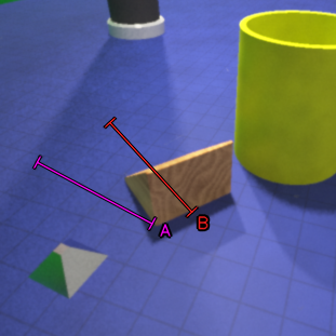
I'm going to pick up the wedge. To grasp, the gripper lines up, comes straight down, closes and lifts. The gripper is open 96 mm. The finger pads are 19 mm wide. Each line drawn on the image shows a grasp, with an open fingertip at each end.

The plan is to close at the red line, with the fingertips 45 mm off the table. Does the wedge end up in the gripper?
No
